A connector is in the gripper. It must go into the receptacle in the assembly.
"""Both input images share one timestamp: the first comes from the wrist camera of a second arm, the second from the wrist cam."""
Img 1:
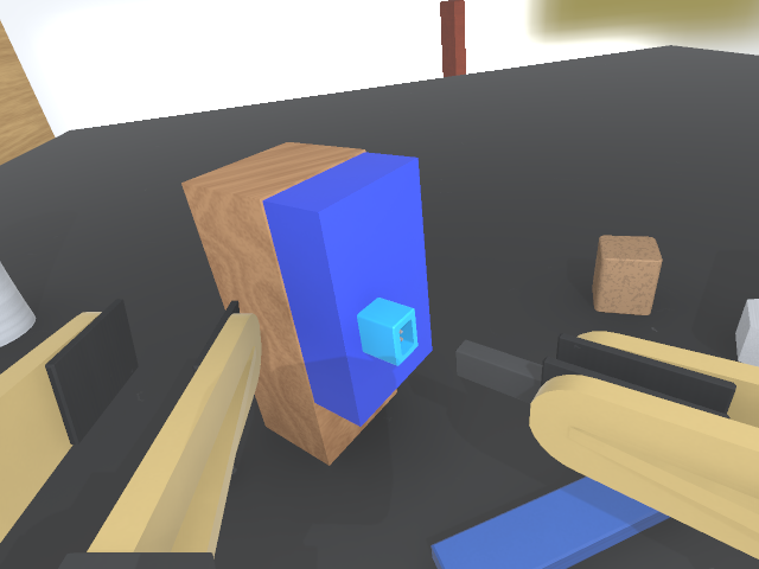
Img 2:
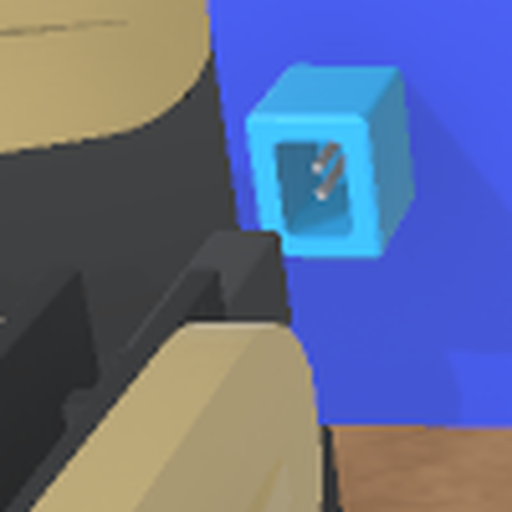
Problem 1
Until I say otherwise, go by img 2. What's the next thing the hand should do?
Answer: It's lined up and straight, so push it straight in.

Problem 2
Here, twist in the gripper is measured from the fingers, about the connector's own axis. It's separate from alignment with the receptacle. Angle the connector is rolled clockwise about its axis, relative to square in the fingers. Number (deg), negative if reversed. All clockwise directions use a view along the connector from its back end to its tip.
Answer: 0
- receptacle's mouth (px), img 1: (406, 337)
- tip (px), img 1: (460, 357)
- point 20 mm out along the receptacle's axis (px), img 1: (476, 363)
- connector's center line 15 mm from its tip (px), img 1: (520, 378)
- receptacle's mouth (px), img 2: (313, 189)
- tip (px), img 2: (254, 275)
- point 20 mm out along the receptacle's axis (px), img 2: (236, 302)
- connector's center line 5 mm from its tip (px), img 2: (232, 306)
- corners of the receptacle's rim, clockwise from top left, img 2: (272, 140), (342, 141), (354, 237), (285, 236)
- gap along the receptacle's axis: 15.7 mm
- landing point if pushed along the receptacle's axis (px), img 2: (313, 189)
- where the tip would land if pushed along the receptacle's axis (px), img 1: (406, 337)

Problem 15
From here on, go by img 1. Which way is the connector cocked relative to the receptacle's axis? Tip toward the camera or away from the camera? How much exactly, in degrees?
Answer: 0 deg
